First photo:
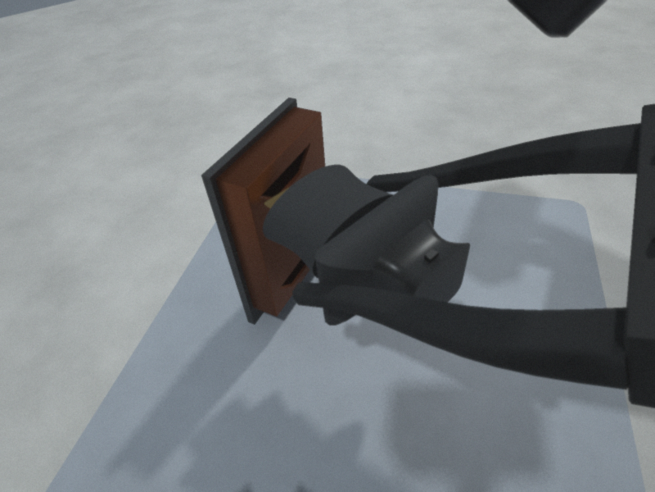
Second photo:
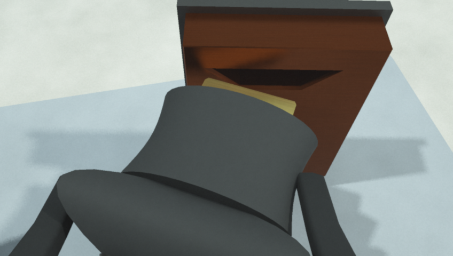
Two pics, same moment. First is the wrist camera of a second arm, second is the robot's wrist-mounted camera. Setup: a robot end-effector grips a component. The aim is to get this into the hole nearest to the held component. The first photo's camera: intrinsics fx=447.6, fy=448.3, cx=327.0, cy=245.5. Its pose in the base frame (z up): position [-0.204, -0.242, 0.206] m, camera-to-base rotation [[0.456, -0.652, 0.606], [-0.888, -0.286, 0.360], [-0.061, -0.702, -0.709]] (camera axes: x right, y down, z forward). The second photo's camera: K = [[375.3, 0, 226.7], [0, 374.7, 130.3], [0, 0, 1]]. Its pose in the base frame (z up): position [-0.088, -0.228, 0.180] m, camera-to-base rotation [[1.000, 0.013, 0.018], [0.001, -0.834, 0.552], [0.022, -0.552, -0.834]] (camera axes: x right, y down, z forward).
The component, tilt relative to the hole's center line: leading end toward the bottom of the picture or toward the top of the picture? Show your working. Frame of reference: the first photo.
Leading end at (291, 190)
50 mm back along its center line: (376, 247)
If it were straight, that would be at (400, 221)
The difference has a component of 30.3 px toward the bottom of the picture
At about 2.62 px/mm, that's 30.3 / 2.62 = 11.6 mm
Its back end leans asin(11.6 / 50) = 13° that way, so its leading end points toward the top of the picture
Answer: Up

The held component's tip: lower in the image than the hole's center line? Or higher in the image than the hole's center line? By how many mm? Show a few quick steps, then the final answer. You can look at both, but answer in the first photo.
Leading end at (291, 190), hole at (288, 177)
Gap along the axis ≈ 5.9 mm
Pushed straight in, it lands at (279, 187)
Its miss has a component of 11.3 px toward the bottom of the picture
Scale that way ≈ 2.28 px/mm
Offset = 11.3 / 2.28 = 5.0 mm
Answer: 5.0 mm lower

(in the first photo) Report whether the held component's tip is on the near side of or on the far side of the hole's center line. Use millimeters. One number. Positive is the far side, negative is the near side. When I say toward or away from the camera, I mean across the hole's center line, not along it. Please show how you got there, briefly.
The first photo: leading end at (291, 190), hole at (288, 177)
The second photo: leading end at (250, 93), hole at (271, 79)
Let g be the gap along the axis, d the offset away from the first photo's camera, and s the offset downward in the first photo
s ≈ 5.0 mm
In the first photo it looks 2.7 mm out along the axis: 0.88 g + 0.47 d - 0.01 s = 2.7
In the second photo it looks -7.1 mm across the axis (right is positive): 0.6 d - 0.8 s = -7.1
Solving: g = 5.9 mm, d = -5.2 mm
Answer: -5.2

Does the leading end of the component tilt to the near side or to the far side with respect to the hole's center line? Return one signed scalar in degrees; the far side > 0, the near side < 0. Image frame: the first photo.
15
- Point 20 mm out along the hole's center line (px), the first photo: (327, 188)
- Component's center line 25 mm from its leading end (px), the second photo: (223, 157)
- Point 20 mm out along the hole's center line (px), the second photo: (276, 130)
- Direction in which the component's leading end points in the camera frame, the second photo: [0.34, -0.78, 0.52]
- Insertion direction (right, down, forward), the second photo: [0.00, -0.83, 0.55]
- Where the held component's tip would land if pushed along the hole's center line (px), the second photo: (249, 79)

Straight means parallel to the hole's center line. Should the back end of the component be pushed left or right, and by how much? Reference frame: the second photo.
Right, 20°

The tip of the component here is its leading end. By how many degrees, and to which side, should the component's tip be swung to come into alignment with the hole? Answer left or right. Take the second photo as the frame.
20 degrees, left

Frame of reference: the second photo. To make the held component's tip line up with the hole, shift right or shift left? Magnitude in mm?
7.2 mm right

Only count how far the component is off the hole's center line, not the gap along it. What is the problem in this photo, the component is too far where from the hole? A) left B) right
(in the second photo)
A

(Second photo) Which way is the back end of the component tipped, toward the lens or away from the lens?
Toward the lens

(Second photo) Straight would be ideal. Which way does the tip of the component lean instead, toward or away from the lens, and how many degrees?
Away from the lens, 3°
